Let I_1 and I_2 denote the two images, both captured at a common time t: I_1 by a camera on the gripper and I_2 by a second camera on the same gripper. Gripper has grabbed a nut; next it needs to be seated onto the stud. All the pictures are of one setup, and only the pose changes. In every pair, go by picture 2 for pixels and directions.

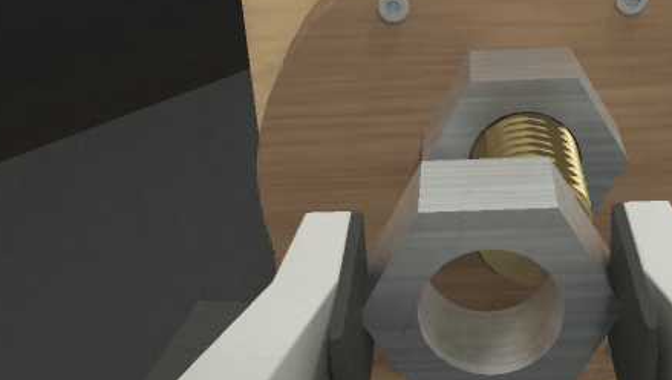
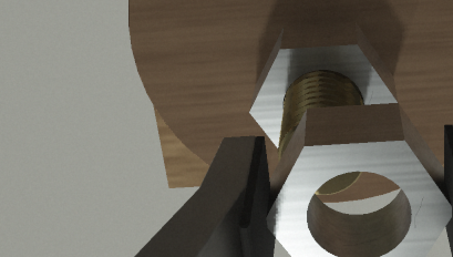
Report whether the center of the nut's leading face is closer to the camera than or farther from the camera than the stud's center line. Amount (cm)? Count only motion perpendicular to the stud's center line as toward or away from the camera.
0.00 cm
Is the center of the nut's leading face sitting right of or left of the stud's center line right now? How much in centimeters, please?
0.74 cm right
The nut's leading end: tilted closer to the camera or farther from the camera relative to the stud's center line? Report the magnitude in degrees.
0°
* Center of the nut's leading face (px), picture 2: (356, 173)
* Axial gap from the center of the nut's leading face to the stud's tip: 0.70 cm

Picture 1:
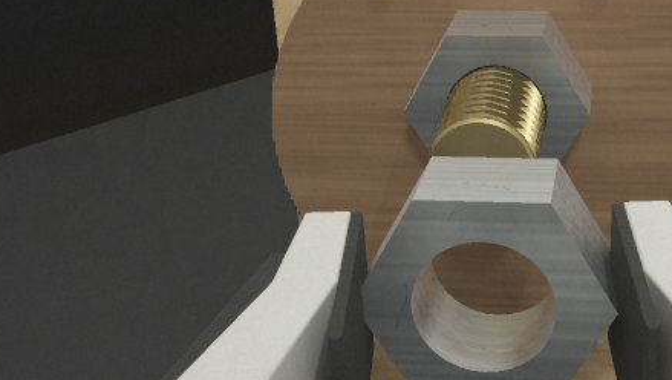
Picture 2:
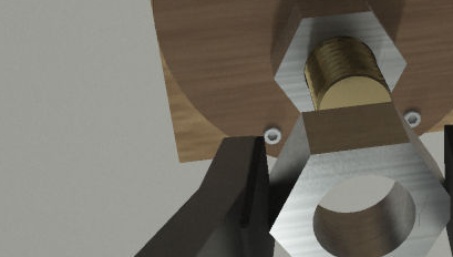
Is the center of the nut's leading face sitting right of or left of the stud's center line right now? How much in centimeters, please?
0.57 cm left
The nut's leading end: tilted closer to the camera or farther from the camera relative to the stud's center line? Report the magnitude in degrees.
4° closer
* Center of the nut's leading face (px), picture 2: (350, 173)
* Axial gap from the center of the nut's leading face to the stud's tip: 3.08 cm

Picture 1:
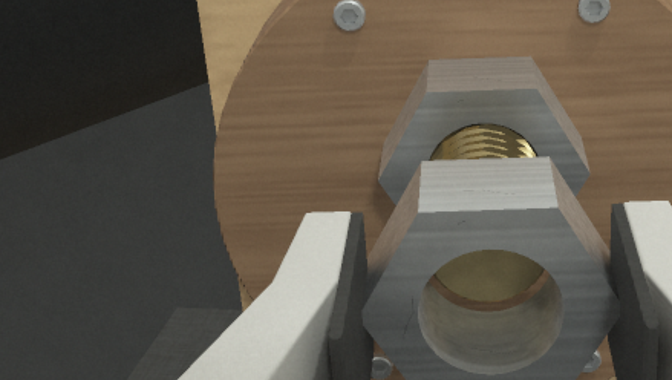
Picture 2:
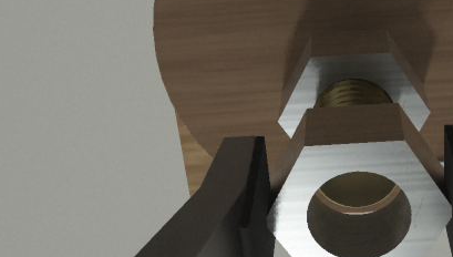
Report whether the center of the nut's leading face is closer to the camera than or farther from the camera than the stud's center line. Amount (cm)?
0.00 cm
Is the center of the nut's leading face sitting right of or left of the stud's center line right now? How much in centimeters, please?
0.00 cm
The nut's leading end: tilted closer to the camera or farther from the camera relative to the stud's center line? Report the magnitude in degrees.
0°
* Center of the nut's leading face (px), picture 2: (356, 173)
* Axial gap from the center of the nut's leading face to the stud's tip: 0.14 cm
